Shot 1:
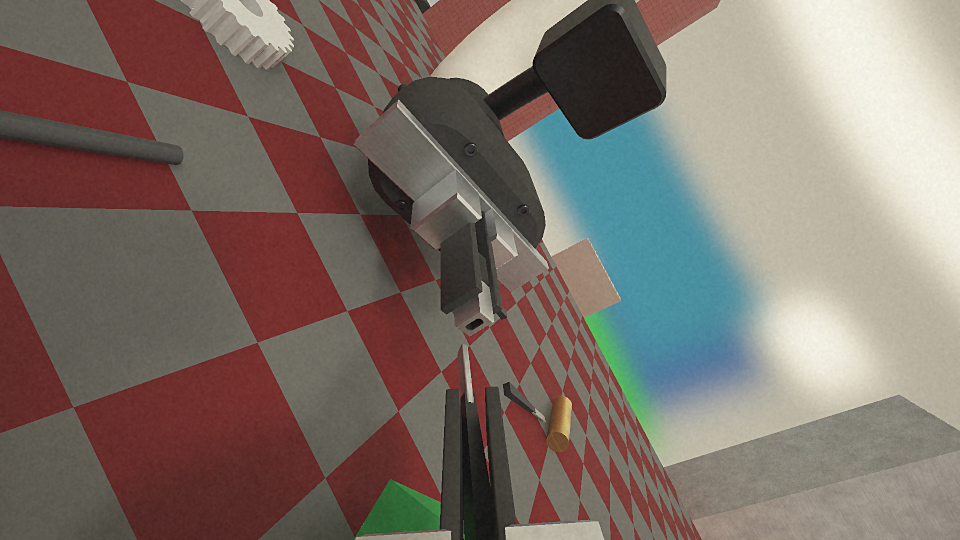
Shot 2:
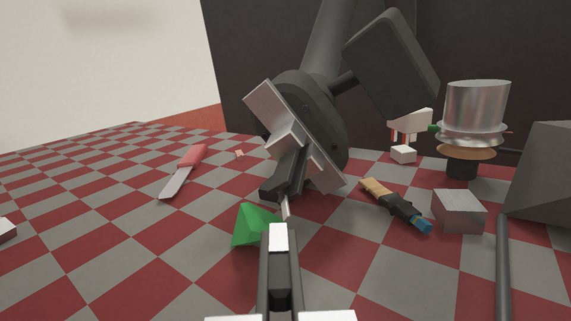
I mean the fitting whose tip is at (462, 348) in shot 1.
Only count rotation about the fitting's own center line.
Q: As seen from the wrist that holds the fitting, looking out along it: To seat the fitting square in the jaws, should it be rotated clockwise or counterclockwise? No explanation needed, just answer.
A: counterclockwise
